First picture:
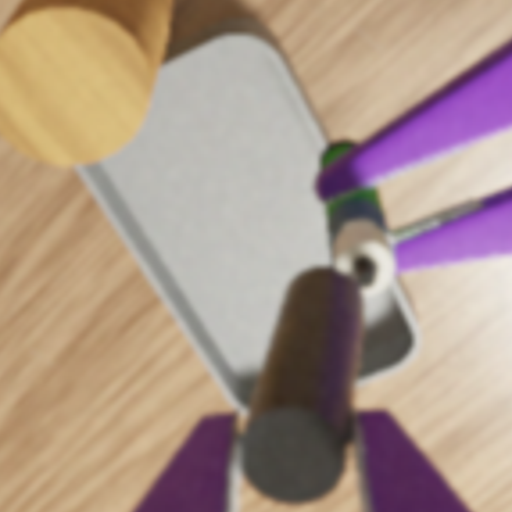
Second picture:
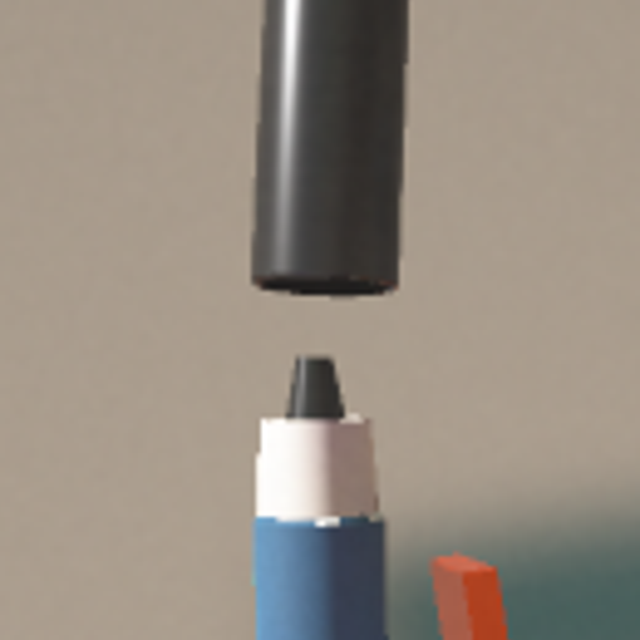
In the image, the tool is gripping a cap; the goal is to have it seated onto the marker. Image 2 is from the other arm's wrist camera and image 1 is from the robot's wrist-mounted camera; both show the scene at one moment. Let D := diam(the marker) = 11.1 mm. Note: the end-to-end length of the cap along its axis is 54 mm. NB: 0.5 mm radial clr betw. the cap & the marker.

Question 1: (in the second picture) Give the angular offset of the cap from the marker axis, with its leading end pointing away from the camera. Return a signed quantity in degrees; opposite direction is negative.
-5

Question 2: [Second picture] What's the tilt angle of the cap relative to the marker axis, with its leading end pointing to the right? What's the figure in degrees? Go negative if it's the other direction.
-4

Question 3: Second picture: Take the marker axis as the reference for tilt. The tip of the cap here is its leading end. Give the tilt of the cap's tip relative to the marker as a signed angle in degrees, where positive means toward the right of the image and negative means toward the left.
-4°

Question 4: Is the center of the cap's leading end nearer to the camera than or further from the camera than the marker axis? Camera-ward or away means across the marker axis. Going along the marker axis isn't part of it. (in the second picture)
further

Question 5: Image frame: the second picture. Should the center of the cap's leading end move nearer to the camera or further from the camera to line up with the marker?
nearer
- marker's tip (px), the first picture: (367, 281)
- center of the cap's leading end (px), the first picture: (324, 303)
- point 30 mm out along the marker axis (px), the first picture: (381, 355)
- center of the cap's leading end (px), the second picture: (324, 286)
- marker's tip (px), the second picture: (314, 357)
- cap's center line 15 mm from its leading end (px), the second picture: (330, 136)
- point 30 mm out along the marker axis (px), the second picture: (305, 35)
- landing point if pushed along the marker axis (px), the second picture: (326, 357)
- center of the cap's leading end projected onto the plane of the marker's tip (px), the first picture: (322, 288)
